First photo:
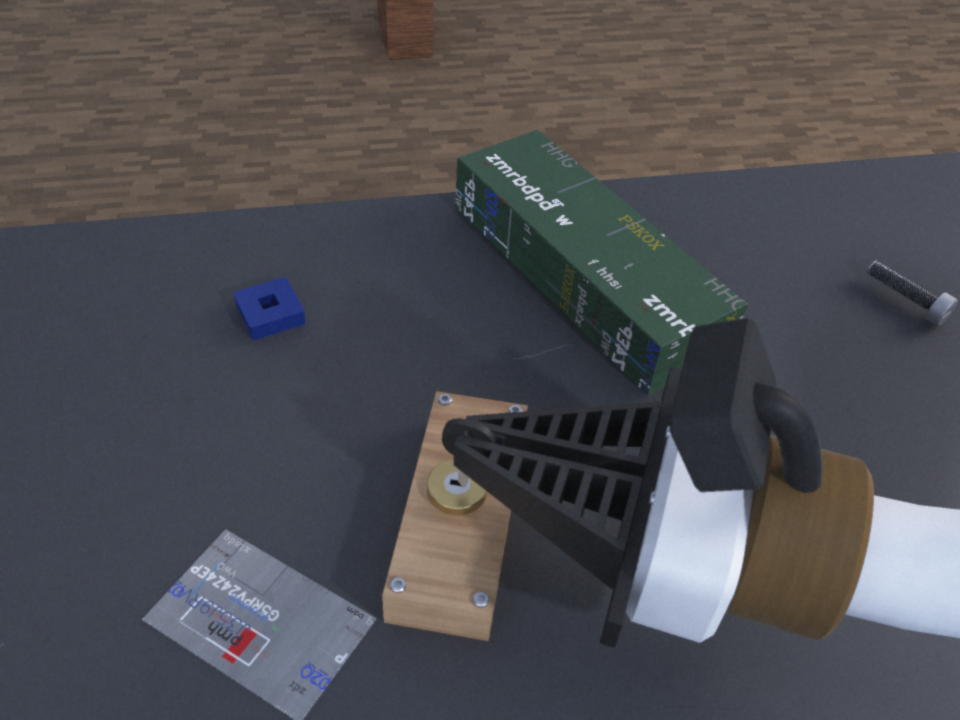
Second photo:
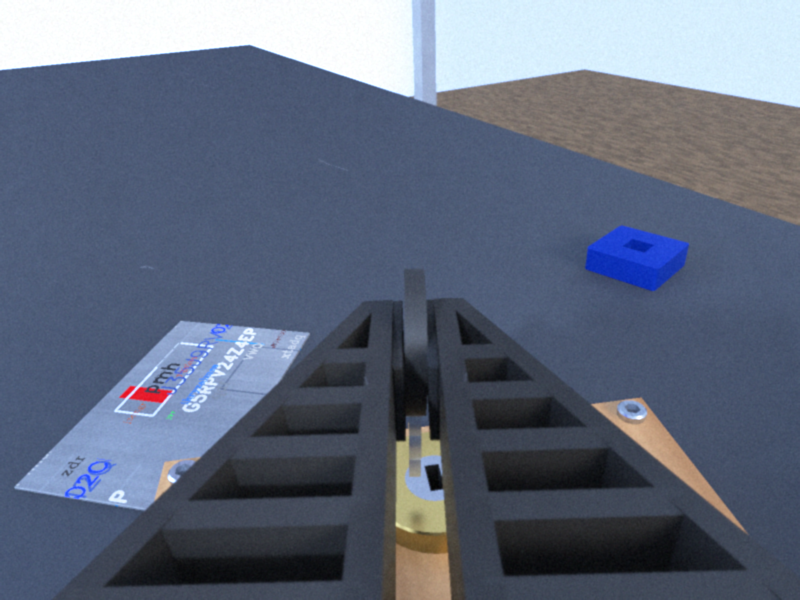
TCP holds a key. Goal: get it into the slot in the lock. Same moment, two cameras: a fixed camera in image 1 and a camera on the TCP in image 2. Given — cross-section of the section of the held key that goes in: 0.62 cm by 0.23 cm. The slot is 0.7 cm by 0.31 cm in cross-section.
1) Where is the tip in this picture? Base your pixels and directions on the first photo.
(464, 484)

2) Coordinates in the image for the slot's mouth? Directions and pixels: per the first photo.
(457, 483)

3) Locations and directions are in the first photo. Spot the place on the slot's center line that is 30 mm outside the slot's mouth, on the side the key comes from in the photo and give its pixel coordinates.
(459, 442)

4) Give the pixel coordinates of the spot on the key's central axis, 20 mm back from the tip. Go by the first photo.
(467, 457)

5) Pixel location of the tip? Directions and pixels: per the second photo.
(415, 473)

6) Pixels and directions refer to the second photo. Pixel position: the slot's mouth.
(434, 477)

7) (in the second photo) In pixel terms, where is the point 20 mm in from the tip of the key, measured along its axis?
(414, 392)

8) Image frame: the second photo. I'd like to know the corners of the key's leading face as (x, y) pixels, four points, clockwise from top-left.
(409, 469), (420, 469), (421, 476), (409, 476)

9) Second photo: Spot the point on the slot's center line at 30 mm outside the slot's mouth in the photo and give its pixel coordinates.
(432, 358)

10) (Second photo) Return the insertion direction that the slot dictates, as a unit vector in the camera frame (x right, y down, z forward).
[0.04, 0.87, 0.50]

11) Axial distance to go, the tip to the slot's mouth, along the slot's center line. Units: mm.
6.2 mm

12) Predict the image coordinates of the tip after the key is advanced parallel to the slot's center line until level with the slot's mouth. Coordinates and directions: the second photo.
(415, 495)

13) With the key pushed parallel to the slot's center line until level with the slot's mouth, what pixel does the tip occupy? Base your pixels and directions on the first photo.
(464, 492)

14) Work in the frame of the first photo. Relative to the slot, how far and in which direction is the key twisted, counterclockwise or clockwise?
It's twisted 9° clockwise.

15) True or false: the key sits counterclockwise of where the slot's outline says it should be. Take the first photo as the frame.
False.

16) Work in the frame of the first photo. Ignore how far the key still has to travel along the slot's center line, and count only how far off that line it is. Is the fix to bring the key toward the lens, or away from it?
Away from the lens, 5.1 mm.

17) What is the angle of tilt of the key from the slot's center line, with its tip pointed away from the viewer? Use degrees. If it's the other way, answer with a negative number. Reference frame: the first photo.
-1

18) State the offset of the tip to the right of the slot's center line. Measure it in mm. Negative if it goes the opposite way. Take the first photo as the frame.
3.3

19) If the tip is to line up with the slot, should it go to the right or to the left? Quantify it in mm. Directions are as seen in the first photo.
3.3 mm left
